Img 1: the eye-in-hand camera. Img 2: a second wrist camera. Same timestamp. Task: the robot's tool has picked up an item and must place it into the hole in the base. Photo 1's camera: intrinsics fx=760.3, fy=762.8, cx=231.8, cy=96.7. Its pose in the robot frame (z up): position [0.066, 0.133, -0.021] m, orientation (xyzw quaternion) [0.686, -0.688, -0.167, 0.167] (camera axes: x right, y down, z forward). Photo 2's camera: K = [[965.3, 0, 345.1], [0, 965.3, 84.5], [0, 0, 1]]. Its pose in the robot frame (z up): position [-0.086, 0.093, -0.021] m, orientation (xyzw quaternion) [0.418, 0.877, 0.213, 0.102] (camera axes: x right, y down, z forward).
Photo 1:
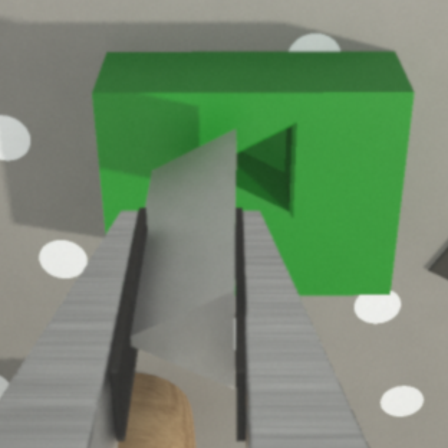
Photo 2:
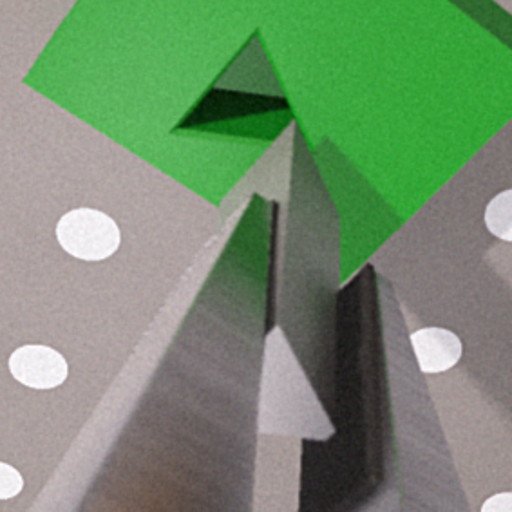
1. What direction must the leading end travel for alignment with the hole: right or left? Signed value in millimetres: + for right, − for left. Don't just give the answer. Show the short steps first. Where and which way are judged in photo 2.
Leading end at [285, 179], hole at [247, 106]
Gap along the axis ≈ 5.6 mm
Pushed straight in, it lands at [287, 161]
Its miss has a component of 47.0 px right
Scale that way ≈ 6.31 px/mm
Offset = 47.0 / 6.31 = 7.4 mm
Final answer: -7.4

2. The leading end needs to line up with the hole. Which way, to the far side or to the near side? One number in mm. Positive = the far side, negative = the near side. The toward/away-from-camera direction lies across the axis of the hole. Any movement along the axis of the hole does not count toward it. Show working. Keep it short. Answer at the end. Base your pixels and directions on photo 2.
Photo 2: leading end at [285, 179], hole at [247, 106]
Photo 1: leading end at [207, 170], hole at [261, 172]
Let g be the gap along the axis, d the offset away from photo 2's camera, and s the offset to the right in photo 2
s ≈ 7.5 mm
In photo 2 it looks 10.2 mm out along the axis: 0.49 g + 0.87 d - 0.04 s = 10.2
In photo 1 it looks -0.9 mm out along the axis: 0.54 g - 0.75 d + 0.37 s = -0.9
Solving: g = 5.6 mm, d = 8.9 mm
Final answer: -8.9

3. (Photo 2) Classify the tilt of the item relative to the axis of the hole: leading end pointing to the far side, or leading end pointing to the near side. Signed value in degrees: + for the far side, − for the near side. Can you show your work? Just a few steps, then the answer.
If it were straight, the item would be seen about 33° from end-on
It's seen about 33° from end-on
Its tail end leans 33 - 33 = 0°
Final answer: 0

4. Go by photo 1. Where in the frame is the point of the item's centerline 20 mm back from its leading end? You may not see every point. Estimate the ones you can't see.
[203, 233]

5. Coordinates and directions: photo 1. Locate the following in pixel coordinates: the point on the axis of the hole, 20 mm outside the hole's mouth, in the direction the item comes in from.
[265, 232]

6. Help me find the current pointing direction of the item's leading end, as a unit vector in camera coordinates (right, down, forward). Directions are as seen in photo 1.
[0.01, -0.46, 0.89]

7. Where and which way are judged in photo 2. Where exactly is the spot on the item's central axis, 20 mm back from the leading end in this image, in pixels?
[278, 259]

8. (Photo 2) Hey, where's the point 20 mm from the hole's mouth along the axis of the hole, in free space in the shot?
[234, 176]

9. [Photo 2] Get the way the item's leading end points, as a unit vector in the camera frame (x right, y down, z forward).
[-0.01, -0.46, 0.89]

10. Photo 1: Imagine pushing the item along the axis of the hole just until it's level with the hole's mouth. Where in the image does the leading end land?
[208, 155]
